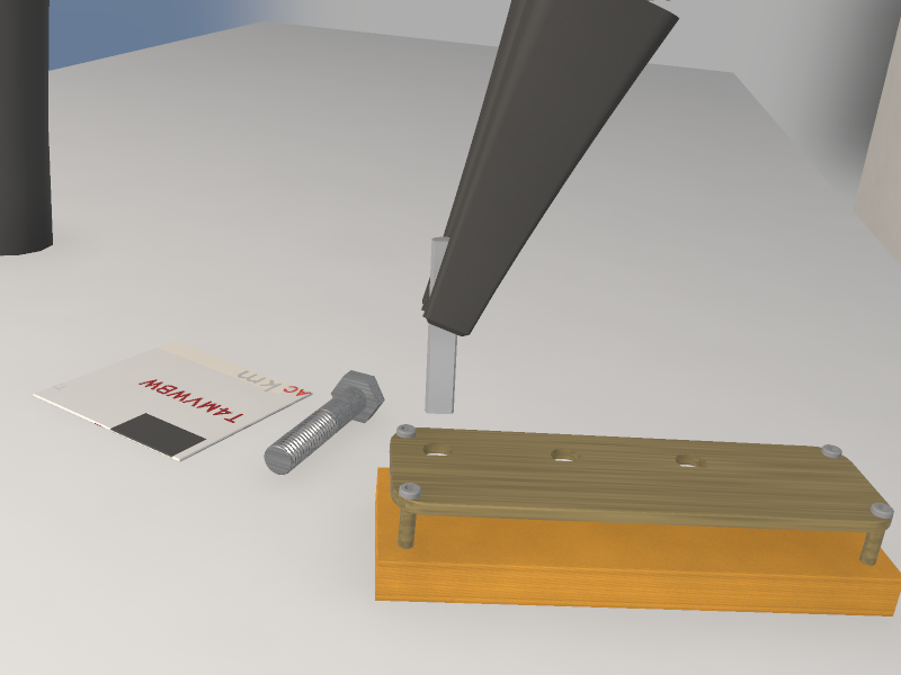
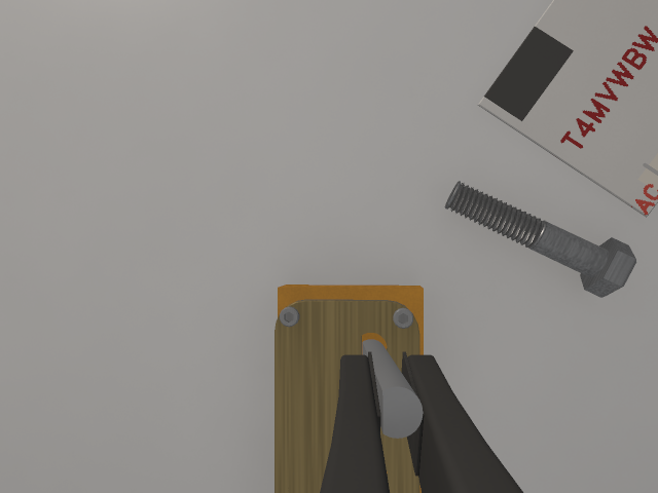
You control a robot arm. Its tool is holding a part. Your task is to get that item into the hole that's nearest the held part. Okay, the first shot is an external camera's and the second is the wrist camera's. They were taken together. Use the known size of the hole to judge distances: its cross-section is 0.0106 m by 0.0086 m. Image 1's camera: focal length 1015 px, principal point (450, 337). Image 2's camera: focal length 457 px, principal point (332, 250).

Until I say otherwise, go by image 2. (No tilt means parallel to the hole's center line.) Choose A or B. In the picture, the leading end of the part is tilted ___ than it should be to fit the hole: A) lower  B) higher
A
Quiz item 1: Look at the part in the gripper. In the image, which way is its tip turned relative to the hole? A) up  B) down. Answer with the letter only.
B
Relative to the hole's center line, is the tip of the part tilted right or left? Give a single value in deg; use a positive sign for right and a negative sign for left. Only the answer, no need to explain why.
-6
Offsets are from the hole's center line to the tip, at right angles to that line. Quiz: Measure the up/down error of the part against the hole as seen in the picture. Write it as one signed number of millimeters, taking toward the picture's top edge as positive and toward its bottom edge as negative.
+1.1 mm
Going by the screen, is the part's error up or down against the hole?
The error is up on the screen.
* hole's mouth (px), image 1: (438, 450)
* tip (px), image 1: (439, 410)
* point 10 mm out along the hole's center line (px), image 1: (441, 423)
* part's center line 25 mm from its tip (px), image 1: (442, 336)
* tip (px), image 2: (371, 354)
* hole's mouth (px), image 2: (371, 348)
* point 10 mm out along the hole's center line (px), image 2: (370, 355)
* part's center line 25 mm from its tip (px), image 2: (379, 373)
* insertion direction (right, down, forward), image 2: [0.10, 0.00, 0.99]
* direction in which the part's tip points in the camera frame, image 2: [0.00, 0.04, 1.00]
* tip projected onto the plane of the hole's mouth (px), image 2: (371, 345)
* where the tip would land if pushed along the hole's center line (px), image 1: (435, 449)
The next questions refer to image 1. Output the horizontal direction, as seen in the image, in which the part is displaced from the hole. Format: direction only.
left
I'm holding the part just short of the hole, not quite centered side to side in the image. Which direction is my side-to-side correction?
Rightward.
